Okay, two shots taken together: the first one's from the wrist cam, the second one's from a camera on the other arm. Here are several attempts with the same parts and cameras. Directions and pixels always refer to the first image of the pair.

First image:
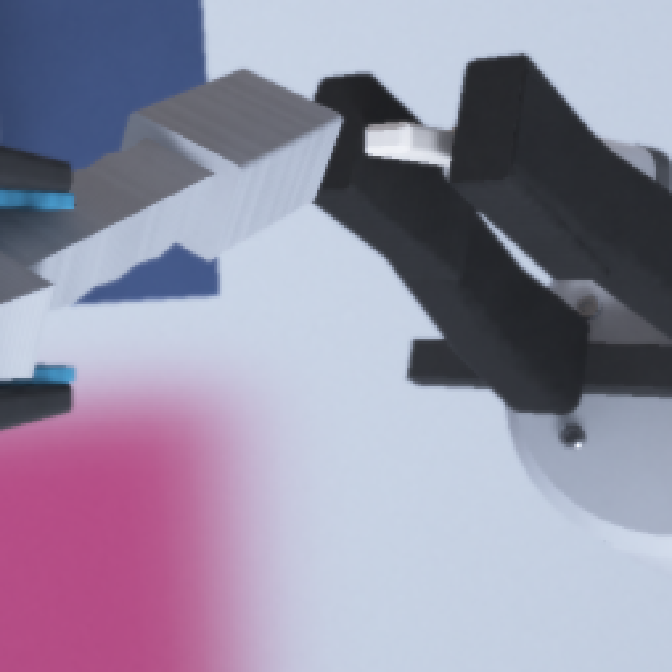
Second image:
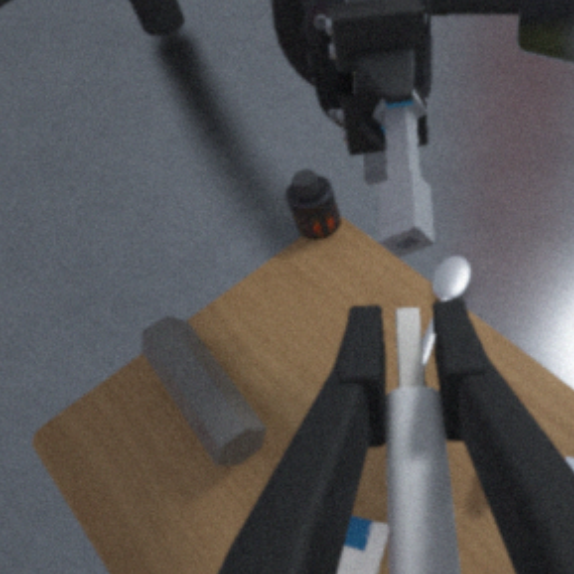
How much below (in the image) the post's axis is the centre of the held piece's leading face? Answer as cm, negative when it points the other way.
0.15
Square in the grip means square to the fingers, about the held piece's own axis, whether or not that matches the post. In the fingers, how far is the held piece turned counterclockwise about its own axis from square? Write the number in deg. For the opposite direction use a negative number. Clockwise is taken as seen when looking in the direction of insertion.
-30
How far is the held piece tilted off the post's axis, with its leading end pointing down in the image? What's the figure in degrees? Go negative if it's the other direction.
-18
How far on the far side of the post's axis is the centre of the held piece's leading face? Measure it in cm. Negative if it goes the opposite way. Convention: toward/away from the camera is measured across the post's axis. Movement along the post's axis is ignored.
-0.17
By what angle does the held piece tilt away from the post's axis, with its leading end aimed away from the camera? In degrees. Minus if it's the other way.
5
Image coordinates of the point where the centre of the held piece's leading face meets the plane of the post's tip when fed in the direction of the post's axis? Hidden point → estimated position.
[393, 151]
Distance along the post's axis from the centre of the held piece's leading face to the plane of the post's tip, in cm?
2.68 cm

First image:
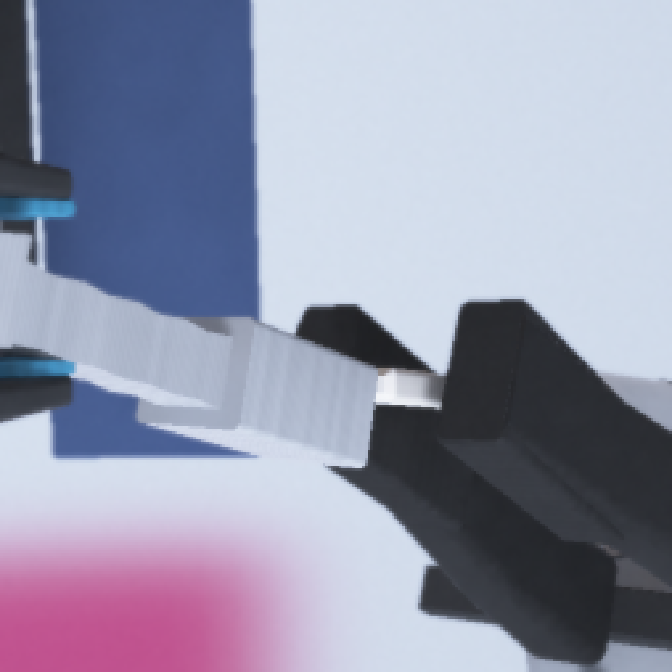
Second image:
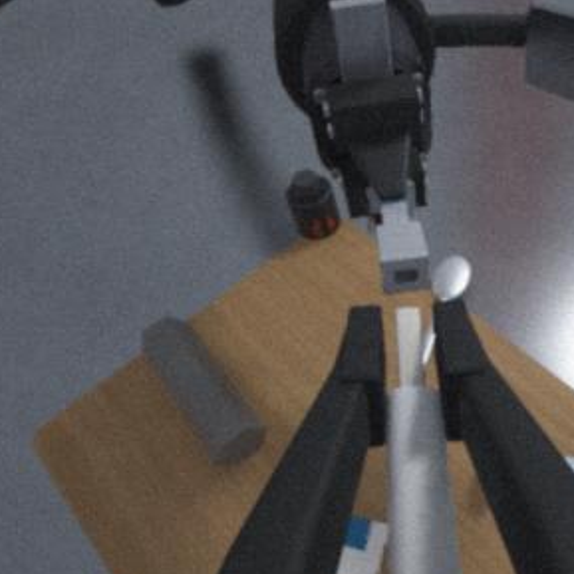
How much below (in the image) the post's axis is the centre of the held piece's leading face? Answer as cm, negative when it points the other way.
0.38
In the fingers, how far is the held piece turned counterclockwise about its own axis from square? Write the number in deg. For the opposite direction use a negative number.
1
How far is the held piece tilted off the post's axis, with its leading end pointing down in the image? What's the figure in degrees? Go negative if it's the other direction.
9
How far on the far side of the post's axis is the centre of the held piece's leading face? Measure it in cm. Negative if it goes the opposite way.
-0.05
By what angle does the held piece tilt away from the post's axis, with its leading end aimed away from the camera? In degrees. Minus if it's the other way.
-4
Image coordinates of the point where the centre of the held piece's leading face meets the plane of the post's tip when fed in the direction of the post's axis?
[367, 417]
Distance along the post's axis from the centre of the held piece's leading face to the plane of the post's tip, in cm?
0.95 cm

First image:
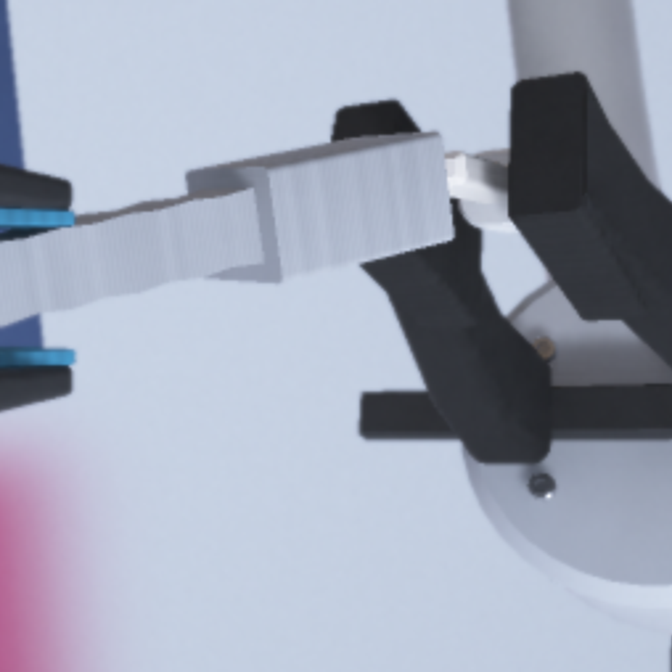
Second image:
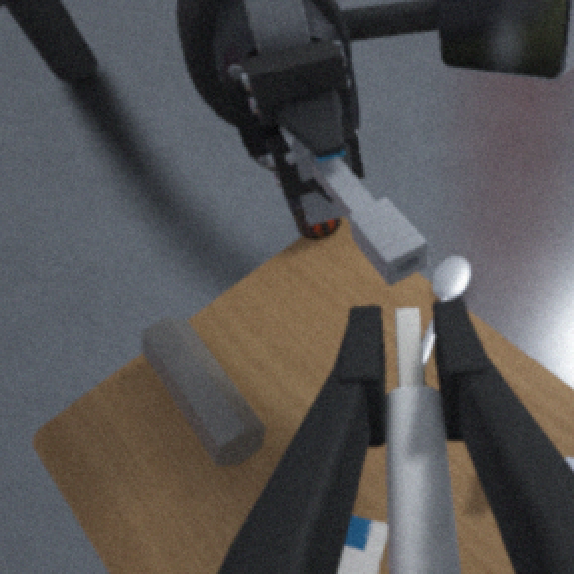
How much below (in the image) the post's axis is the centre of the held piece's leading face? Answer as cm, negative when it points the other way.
0.25
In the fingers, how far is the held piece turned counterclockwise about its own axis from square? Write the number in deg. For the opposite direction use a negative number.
-3
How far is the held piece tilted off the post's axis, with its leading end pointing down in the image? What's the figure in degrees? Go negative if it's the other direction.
-19
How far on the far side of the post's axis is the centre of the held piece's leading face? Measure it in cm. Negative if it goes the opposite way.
-0.21
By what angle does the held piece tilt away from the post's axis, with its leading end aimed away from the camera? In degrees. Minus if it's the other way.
-25
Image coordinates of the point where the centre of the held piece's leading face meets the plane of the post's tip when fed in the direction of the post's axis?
[447, 196]
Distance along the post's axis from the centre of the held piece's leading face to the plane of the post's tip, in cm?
1.51 cm

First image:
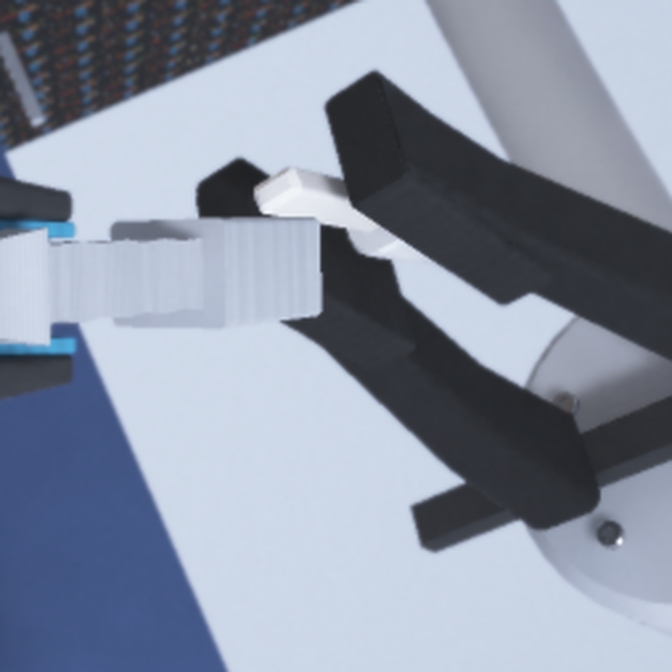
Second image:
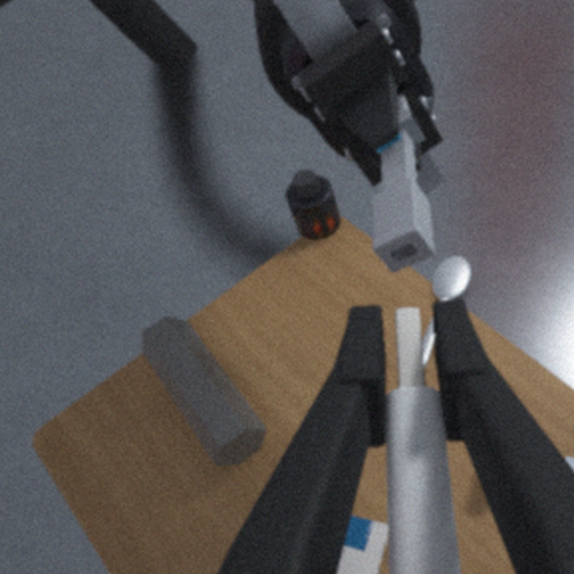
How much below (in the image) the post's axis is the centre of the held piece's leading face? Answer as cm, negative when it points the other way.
0.90
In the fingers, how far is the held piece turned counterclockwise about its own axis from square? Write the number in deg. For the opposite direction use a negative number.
0
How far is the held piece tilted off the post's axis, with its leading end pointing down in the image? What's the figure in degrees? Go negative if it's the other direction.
-5
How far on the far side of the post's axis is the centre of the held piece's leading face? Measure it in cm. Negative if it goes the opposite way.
-0.69
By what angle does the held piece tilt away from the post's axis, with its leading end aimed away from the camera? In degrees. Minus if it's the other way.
4
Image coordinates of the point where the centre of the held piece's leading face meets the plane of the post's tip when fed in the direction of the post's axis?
[311, 272]
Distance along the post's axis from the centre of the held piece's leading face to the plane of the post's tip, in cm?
1.01 cm

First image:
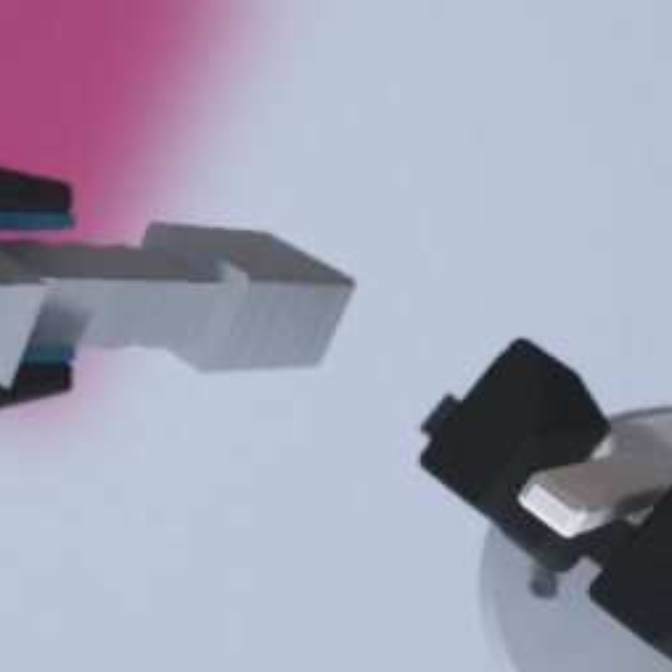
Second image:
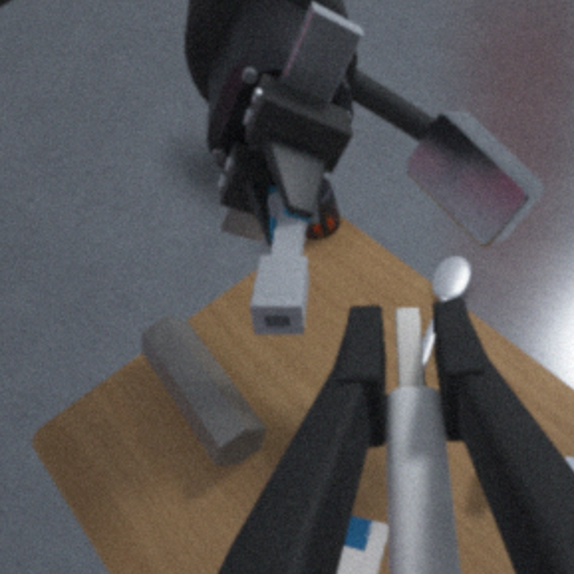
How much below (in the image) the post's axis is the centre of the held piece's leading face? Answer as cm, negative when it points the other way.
-2.40
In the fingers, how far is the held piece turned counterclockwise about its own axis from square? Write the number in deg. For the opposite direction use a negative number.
-26
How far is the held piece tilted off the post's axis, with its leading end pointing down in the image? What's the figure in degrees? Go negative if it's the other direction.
0
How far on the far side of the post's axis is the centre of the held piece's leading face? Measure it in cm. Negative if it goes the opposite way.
2.47
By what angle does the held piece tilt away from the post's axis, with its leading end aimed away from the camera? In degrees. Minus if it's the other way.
0
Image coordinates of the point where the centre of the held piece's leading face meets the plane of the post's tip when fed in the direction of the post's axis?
[294, 298]
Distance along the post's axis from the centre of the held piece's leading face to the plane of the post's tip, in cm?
0.07 cm
